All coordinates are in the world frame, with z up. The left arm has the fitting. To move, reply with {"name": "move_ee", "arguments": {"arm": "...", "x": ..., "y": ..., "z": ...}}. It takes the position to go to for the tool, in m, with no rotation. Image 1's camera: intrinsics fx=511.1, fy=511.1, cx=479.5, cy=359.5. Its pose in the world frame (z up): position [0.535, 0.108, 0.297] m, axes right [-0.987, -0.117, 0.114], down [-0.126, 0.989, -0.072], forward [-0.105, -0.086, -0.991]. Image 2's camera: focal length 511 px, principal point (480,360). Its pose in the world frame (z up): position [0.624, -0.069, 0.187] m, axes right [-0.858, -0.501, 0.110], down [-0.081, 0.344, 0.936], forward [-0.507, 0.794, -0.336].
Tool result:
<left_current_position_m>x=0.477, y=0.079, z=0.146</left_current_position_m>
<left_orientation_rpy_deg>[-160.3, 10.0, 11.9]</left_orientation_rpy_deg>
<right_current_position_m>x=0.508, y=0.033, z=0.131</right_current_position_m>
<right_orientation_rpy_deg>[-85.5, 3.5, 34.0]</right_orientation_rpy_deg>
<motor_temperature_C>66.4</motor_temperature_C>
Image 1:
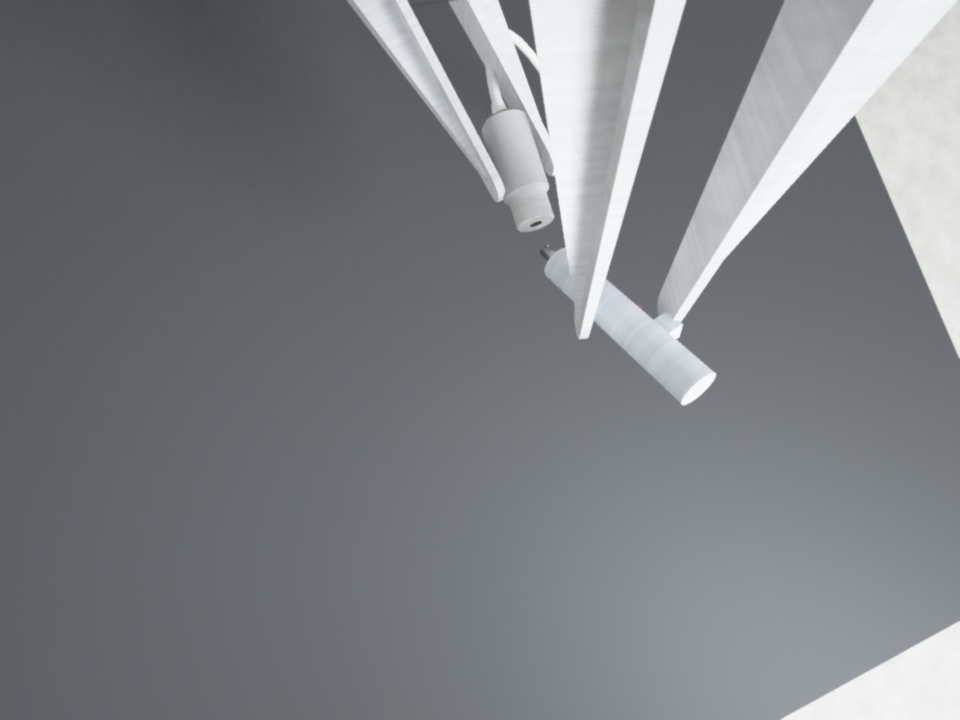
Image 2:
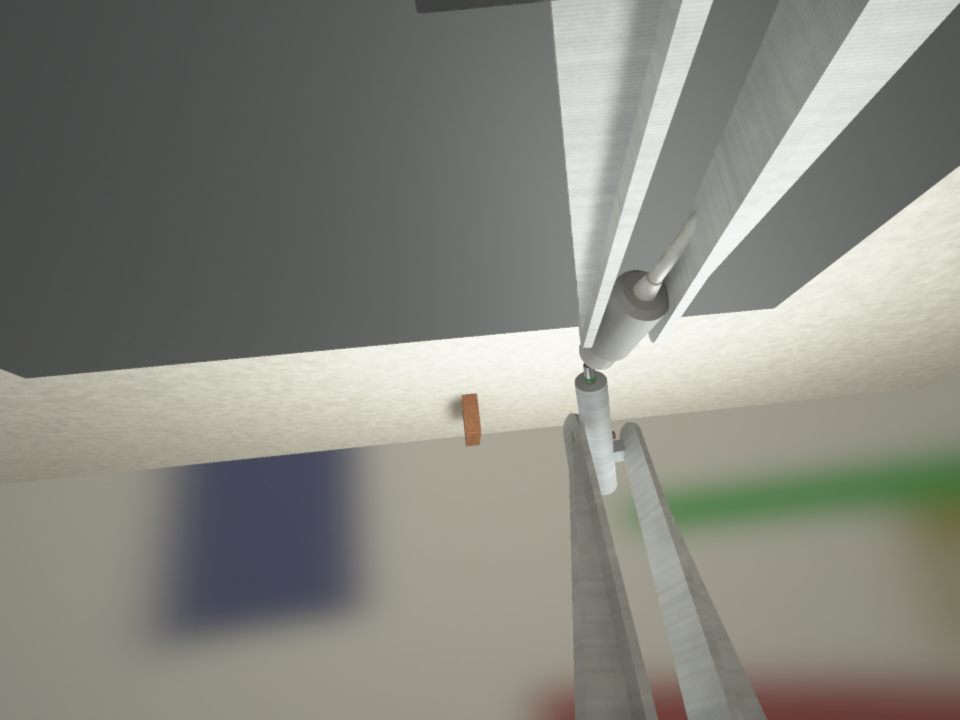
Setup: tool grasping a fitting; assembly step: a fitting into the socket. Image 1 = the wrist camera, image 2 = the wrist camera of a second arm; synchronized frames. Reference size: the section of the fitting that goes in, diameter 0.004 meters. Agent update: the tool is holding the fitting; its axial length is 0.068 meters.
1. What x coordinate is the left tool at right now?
0.477

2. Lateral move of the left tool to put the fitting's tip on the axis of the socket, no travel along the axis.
{"name": "move_ee", "arguments": {"arm": "left", "x": 0.477, "y": 0.079, "z": 0.146}}

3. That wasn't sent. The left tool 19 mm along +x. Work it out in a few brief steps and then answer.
Now at x=0.477, y=0.079, z=0.146
Move by x=0.019, y=0.000, z=0.000
x: 0.477 + 0.019 = 0.496
y: 0.079 + 0.000 = 0.079
z: 0.146 + 0.000 = 0.146
So: {"name": "move_ee", "arguments": {"arm": "left", "x": 0.496, "y": 0.079, "z": 0.146}}
